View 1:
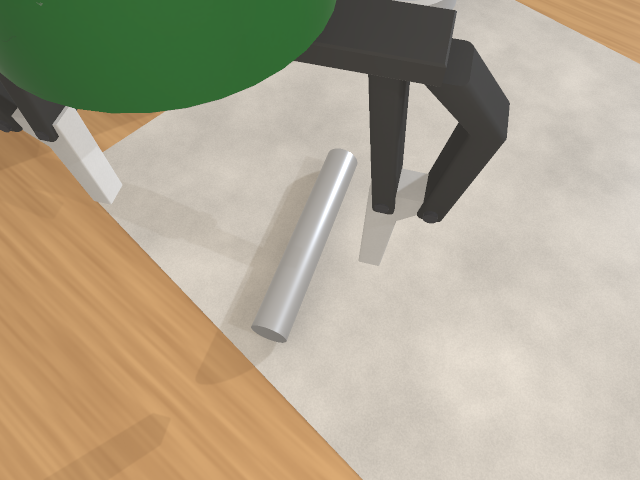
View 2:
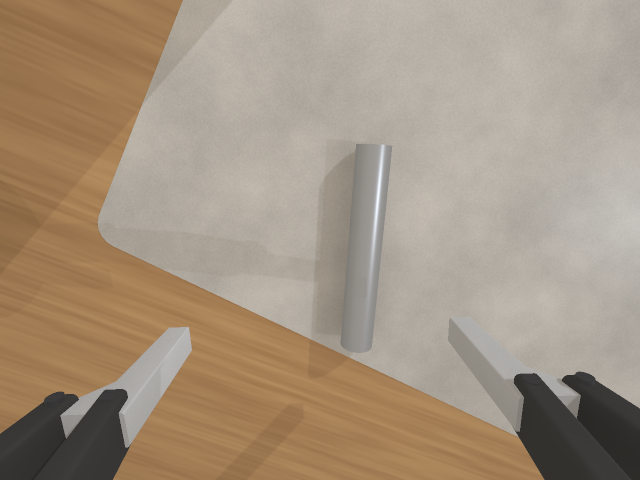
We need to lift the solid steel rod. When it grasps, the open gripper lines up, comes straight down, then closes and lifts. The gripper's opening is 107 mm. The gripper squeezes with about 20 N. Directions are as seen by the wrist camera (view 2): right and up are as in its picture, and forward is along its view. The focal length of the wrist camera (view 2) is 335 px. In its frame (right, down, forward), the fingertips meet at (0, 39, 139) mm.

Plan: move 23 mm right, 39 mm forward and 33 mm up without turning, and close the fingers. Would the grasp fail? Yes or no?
No
